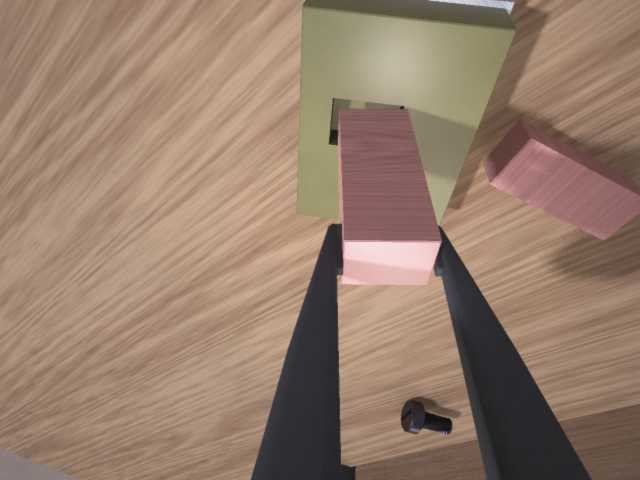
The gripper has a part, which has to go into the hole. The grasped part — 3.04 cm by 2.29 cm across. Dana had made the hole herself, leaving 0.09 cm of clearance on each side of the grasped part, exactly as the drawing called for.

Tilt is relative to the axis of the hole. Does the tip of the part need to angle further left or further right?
Further right
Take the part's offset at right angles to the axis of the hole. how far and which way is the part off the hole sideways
3.2 mm right
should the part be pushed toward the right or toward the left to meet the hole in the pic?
toward the left
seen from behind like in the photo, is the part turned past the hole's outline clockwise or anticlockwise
anticlockwise
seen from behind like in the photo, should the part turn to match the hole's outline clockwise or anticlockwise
clockwise
